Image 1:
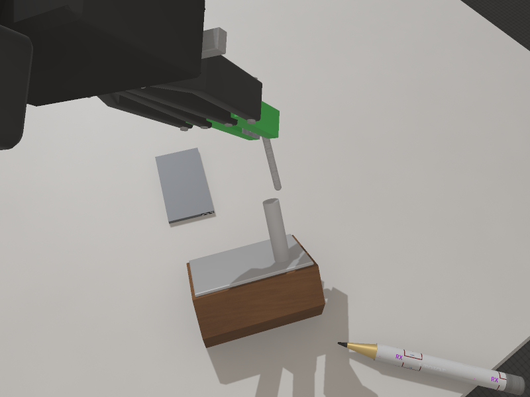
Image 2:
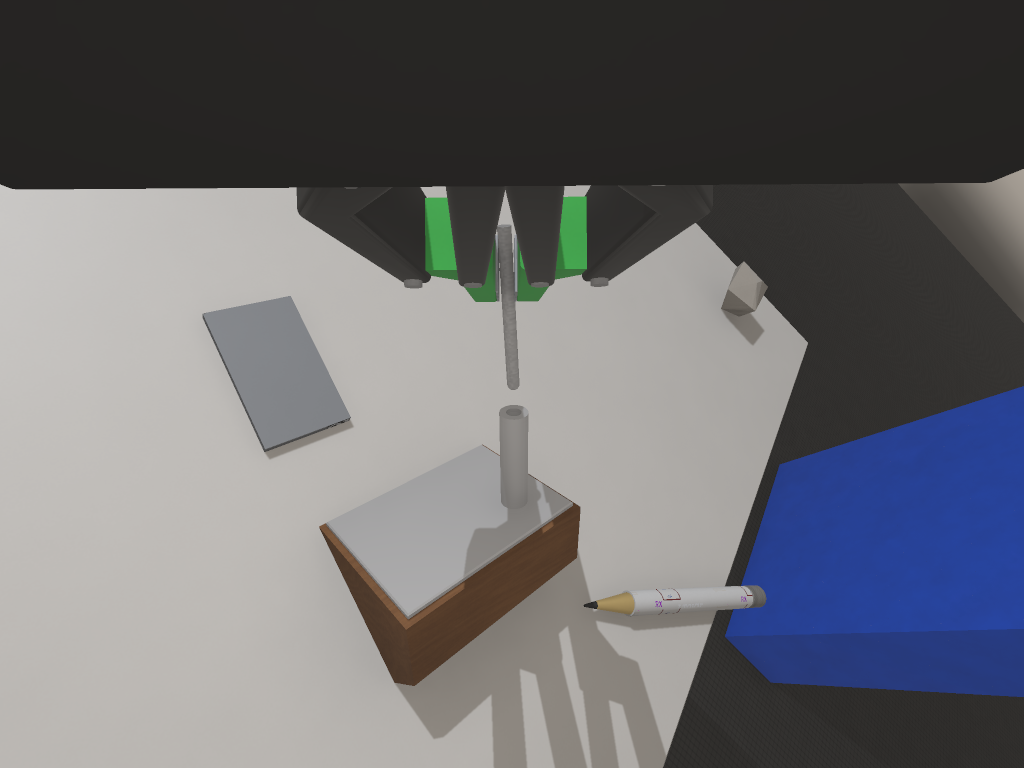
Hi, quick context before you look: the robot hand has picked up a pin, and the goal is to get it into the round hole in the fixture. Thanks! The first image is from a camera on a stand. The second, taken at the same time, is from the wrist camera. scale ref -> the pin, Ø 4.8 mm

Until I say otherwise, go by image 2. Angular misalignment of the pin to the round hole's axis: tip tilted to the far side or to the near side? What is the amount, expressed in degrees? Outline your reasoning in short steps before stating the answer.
Tip at x=513, y=389
50 mm back along its center line: x=506, y=260
If it were straight, that would be at x=513, y=259
The difference has a component of 0.4 px to the near side
At about 0.72 px/mm, that's 0.4 / 0.72 = 0.6 mm
Its back end leans asin(0.6 / 50) = 1° that way, so its tip points to the far side
Answer: far side, 1°
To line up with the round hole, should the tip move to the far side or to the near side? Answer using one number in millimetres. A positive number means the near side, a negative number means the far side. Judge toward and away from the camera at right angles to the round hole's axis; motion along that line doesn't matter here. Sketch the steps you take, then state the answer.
Image 2: tip at x=513, y=389, round hole at x=513, y=412
Image 1: tip at x=278, y=190, round hole at x=270, y=201
Let g be the gap along the axis, d the offset away from image 2's camera, and s the offset to the right in image 2
s ≈ 0.0 mm
In image 2 it looks 8.8 mm out along the axis: 0.86 g + 0.51 d = 8.8
In image 1 it looks 6.6 mm across the axis (right is positive): 0.55 d + 0.83 s = 6.6
Solving: g = 3.1 mm, d = 12.0 mm
Answer: 12.0
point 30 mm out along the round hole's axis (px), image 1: x=261, y=156
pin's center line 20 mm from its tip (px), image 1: x=271, y=161
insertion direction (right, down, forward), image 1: [0.19, 0.94, 0.27]
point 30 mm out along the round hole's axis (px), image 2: x=513, y=335
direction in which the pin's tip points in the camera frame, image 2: [0.05, 0.88, 0.47]
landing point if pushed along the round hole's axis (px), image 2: x=513, y=396
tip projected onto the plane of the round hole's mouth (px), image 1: x=279, y=194
